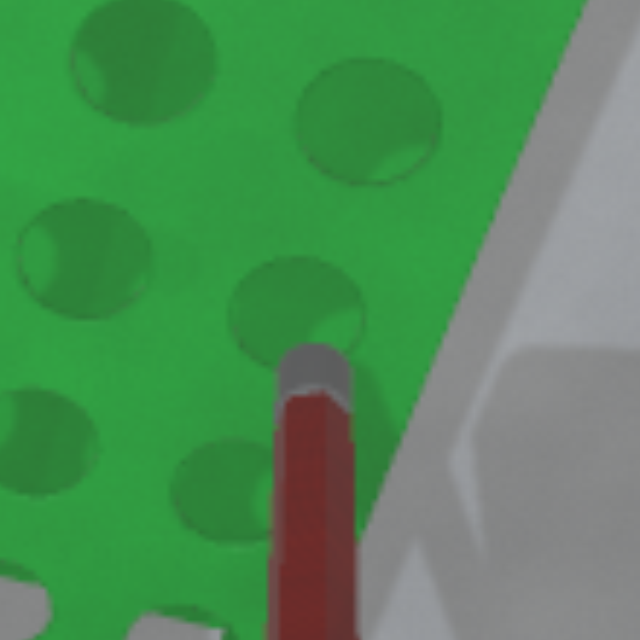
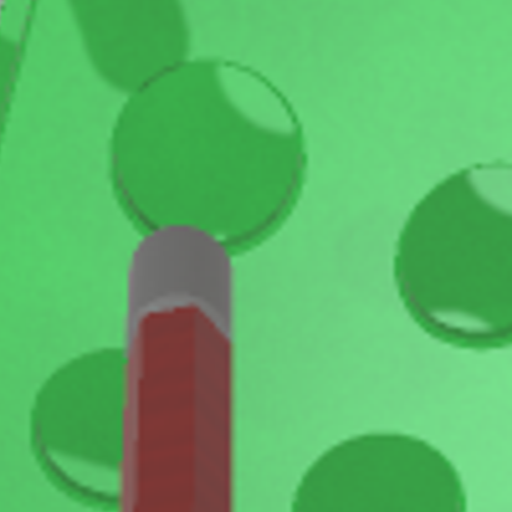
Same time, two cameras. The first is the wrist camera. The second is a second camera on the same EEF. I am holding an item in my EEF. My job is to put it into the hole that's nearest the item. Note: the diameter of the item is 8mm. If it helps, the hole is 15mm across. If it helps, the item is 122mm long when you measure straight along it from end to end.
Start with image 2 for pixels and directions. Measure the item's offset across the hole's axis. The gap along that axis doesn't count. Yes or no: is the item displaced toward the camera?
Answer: No

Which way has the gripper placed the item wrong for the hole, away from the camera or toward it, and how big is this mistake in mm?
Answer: Away from the camera, 0.8 mm.

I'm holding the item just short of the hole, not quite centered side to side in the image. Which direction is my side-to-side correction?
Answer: Rightward.
